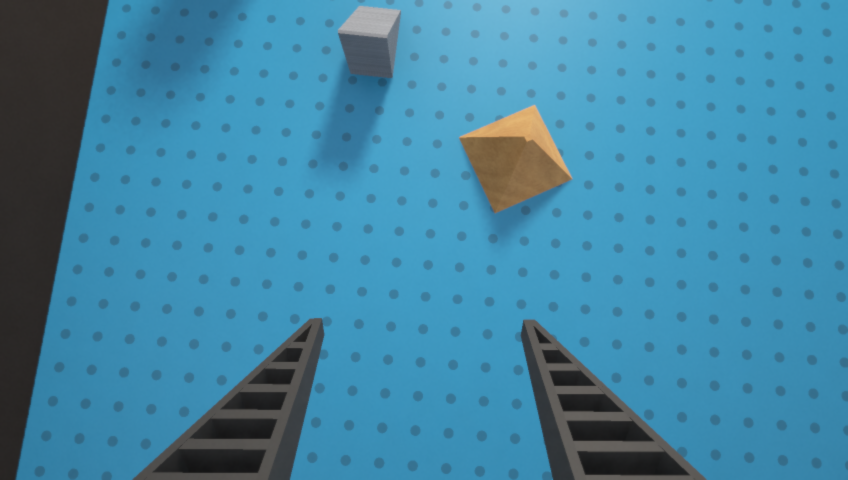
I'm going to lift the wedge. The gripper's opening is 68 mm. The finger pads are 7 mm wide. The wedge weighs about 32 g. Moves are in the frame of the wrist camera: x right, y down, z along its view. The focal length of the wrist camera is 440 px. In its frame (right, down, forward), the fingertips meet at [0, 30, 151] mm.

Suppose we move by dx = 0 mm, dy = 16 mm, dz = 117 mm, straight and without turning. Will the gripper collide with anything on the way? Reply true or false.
false

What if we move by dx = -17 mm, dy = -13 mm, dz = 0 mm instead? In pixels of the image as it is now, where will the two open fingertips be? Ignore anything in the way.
[272, 288] and [471, 289]

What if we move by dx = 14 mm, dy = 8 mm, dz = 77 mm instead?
[385, 311] and [516, 312]
